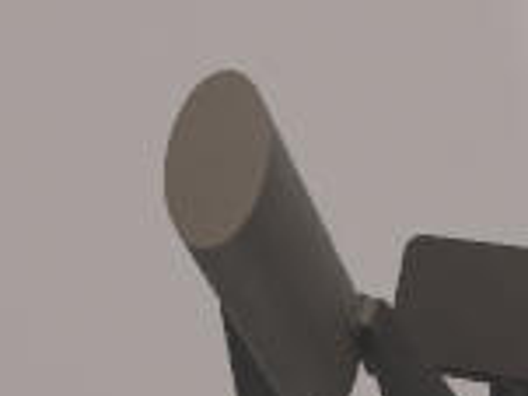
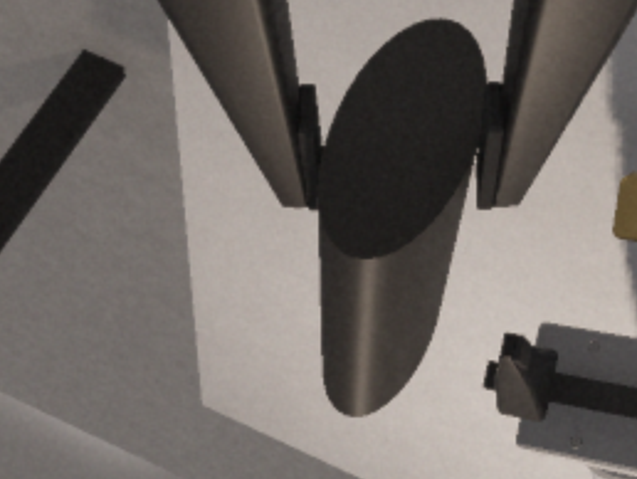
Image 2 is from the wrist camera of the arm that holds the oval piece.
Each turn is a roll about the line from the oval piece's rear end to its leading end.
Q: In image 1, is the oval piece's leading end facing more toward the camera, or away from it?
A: toward
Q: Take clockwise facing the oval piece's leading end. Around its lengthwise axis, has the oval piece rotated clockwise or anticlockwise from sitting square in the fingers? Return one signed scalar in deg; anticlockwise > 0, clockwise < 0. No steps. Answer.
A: 19
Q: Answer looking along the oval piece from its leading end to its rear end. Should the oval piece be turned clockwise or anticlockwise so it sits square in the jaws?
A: clockwise
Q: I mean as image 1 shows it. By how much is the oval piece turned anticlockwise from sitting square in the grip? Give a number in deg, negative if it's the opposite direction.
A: 19
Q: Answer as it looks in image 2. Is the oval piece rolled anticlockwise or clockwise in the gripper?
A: clockwise
